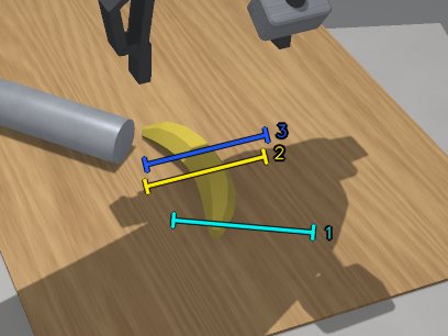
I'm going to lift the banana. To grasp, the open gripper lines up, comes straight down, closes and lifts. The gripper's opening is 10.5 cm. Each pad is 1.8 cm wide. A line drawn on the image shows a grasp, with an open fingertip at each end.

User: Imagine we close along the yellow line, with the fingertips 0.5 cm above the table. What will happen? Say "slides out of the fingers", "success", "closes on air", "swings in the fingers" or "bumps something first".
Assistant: success
